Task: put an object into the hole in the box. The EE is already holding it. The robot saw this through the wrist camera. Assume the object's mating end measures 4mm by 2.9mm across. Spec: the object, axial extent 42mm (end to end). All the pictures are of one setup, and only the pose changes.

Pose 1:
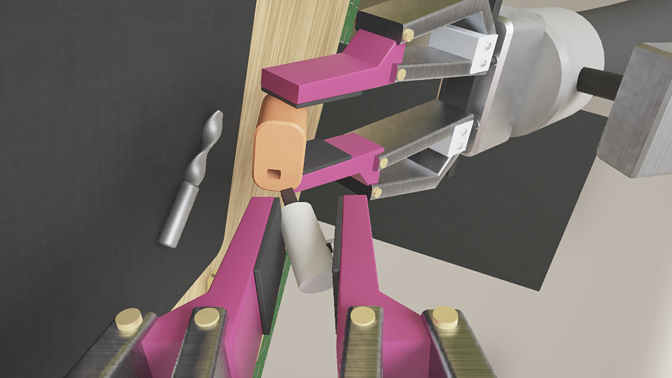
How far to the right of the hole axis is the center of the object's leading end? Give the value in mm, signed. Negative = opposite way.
4.8
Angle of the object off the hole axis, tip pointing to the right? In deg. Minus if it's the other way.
-13
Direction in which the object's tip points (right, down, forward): [-0.27, -0.52, 0.81]

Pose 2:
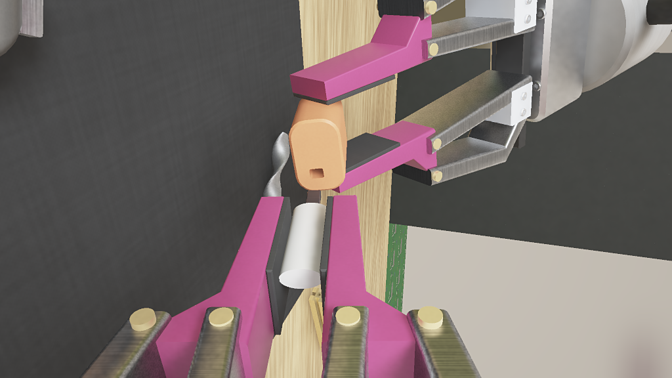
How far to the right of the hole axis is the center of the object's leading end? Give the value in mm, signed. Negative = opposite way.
0.4
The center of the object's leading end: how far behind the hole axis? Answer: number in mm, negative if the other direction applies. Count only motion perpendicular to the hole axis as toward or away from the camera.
1.5
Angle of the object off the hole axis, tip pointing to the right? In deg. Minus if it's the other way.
0
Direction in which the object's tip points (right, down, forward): [0.04, -0.47, 0.88]

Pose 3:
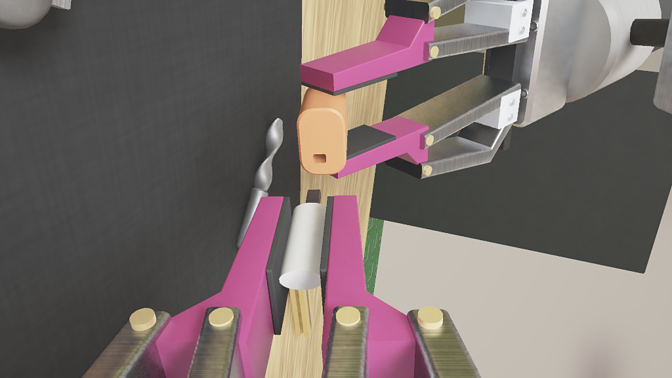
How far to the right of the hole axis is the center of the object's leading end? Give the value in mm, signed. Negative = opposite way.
0.0
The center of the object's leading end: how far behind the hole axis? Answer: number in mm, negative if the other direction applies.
0.0
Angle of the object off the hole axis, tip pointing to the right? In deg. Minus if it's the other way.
0
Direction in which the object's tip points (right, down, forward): [0.04, -0.49, 0.87]

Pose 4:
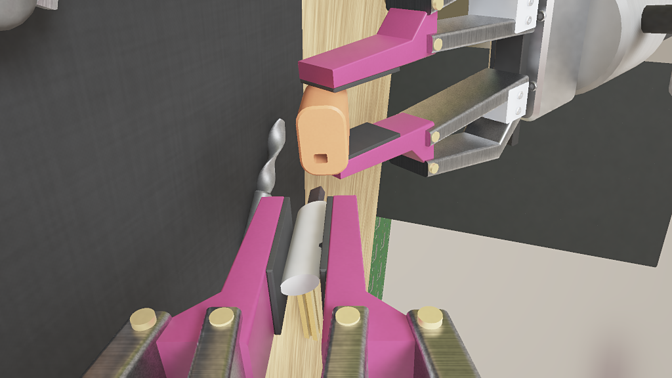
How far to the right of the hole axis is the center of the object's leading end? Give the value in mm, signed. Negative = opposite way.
0.6
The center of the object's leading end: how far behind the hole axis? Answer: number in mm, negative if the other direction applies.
2.4
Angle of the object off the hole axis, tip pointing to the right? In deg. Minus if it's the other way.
2
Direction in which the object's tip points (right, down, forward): [0.07, -0.53, 0.84]

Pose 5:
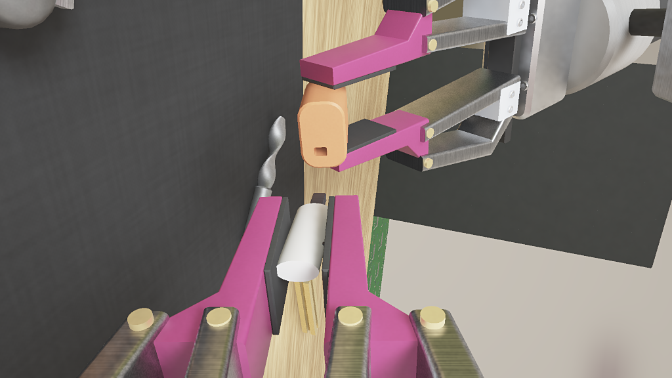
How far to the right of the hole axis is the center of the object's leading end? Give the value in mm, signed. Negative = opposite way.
1.8
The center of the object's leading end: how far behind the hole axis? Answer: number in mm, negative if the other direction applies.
2.2
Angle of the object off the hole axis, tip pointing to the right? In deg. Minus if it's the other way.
4
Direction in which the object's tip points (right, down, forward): [0.10, -0.40, 0.91]

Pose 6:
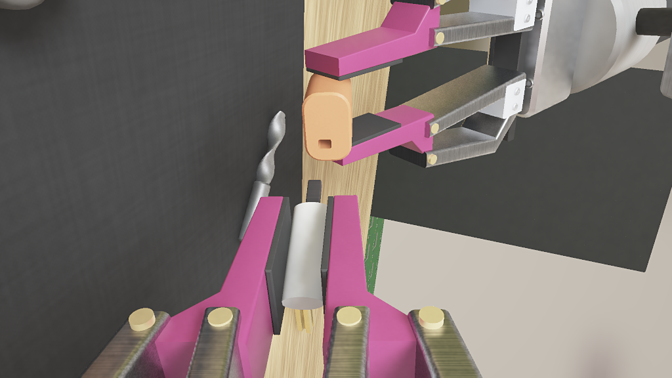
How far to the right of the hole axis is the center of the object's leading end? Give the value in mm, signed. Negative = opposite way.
-1.3
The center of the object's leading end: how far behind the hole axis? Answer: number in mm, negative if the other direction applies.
1.1
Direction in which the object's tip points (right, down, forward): [0.04, -0.72, 0.70]

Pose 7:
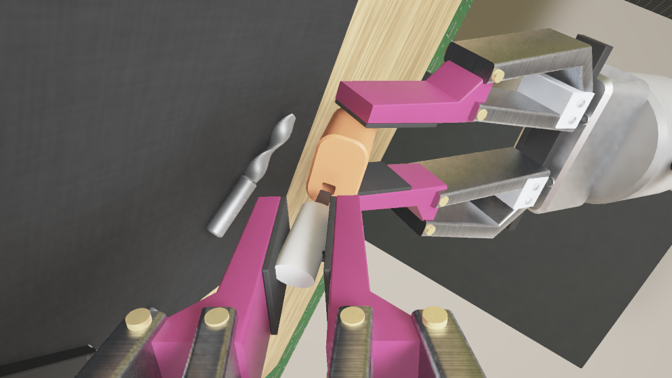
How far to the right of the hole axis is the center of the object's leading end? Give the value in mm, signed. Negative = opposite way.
0.0
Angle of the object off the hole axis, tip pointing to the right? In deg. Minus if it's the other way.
0
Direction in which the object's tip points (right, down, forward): [0.17, -0.45, 0.88]
